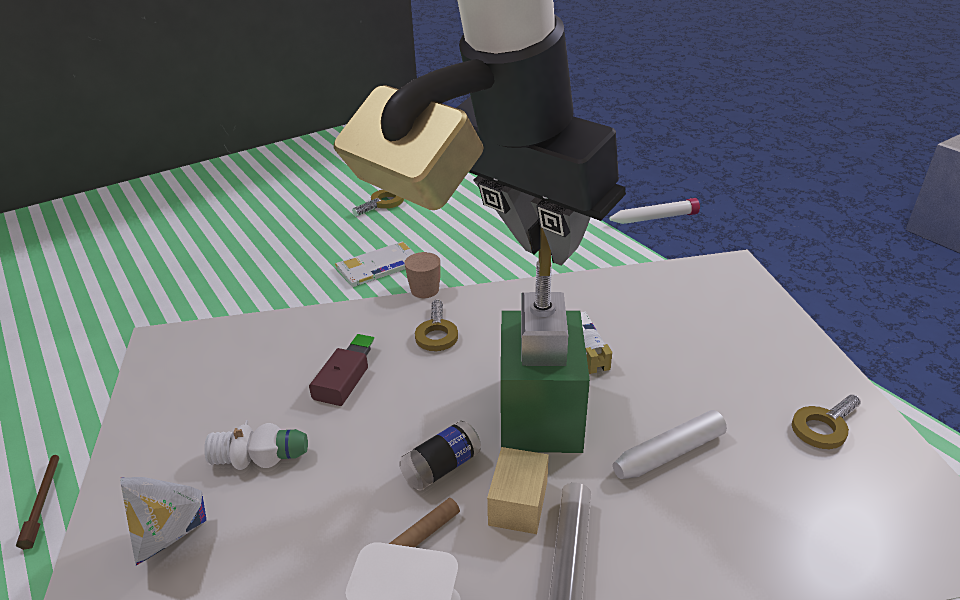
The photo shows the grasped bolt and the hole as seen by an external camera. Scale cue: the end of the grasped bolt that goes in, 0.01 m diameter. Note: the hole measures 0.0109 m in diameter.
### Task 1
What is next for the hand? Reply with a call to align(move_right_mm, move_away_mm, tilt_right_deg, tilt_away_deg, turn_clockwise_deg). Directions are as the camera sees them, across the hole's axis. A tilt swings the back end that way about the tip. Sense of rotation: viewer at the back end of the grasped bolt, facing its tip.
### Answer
align(0.1, -0.3, 0, 0, 0)
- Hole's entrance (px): [542, 304]
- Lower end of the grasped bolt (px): [542, 304]
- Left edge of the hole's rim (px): [534, 304]
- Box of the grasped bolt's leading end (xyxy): [535, 299, 550, 308]
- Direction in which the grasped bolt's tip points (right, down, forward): [0.02, 0.81, 0.59]
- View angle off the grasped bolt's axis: 54°
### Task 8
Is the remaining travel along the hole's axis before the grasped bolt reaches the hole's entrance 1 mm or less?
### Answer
Yes
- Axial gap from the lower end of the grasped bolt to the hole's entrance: 0.2 mm
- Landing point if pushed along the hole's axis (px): [542, 304]
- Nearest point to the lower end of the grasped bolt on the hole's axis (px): [542, 304]
